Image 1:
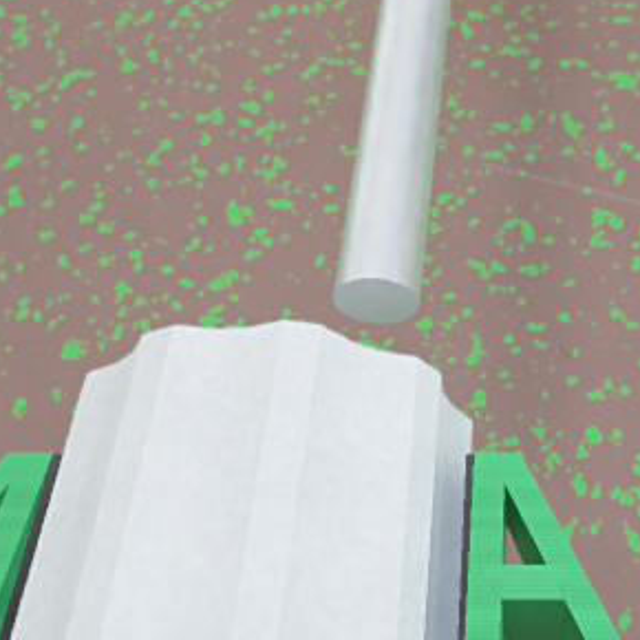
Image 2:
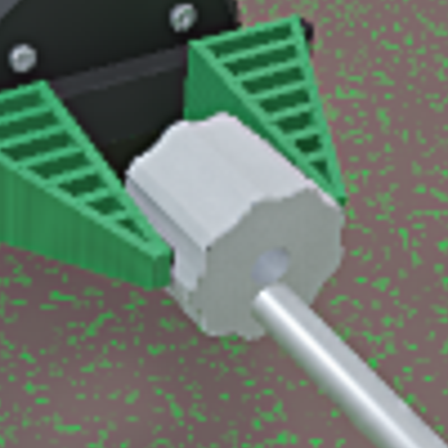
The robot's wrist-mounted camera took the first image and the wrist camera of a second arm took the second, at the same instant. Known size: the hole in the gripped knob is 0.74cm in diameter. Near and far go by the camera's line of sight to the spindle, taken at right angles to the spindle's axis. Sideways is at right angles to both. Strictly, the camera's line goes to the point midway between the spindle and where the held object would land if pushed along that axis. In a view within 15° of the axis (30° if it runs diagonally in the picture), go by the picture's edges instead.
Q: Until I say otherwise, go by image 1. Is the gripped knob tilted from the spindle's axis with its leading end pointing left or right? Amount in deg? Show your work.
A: Leading end at [281, 417]
10 mm back along its center line: [261, 543]
If it were straight, that would be at [258, 543]
The difference has a component of 2.7 px right
At about 13.86 px/mm, that's 2.7 / 13.86 = 0.2 mm
Its rear end leans asin(0.2 / 10) = 1° that way, so its leading end points left
So: Left, 1 degree
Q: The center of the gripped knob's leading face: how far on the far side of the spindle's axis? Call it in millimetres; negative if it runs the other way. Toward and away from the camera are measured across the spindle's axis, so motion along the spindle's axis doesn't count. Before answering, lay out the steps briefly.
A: Image 1: leading end at [281, 417], spindle at [376, 301]
Image 2: leading end at [270, 266], spindle at [270, 302]
Let g be the gap along the axis, d the offset away from image 1's camera, and s the offset to the right in image 1
s ≈ -6.1 mm
In image 1 it looks 9.8 mm out along the axis: 0.85 g + 0.52 d + 0.02 s = 9.8
In image 2 it looks 4.1 mm out along the axis: 0.79 g - 0.55 d + 0.26 s = 4.1
Solving: g = 9.6 mm, d = 3.4 mm
So: 3.4
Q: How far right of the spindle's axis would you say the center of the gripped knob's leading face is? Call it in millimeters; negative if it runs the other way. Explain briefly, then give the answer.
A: Leading end at [281, 417], spindle at [376, 301]
Gap along the axis ≈ 9.5 mm
Pushed straight on, it lands at [300, 313]
Its miss has a component of 73.3 px left
Scale that way ≈ 12.06 px/mm
Offset = 73.3 / 12.06 = 6.1 mm
So: -6.1
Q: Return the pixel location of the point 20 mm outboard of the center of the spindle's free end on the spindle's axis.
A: [344, 541]
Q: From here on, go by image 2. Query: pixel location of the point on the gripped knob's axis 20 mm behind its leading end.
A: [202, 201]
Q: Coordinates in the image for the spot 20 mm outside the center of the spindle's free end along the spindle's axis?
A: [201, 231]
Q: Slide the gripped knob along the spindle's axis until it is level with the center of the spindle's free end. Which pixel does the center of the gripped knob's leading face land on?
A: [305, 301]
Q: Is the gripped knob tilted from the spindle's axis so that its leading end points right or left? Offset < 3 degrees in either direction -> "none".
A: none
